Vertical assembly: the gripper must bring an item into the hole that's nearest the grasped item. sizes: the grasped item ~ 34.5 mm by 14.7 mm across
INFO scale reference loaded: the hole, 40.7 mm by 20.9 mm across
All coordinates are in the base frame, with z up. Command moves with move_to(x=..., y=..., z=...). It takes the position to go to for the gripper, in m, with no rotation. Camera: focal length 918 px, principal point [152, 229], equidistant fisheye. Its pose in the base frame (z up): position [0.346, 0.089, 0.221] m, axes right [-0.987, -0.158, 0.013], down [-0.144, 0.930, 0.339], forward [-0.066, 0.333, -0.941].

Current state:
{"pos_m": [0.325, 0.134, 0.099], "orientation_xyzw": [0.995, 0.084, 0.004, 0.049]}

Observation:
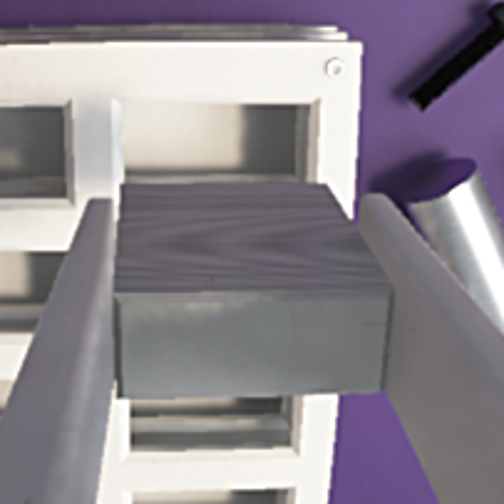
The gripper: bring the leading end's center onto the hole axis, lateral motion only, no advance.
move_to(x=0.323, y=0.133, z=0.099)
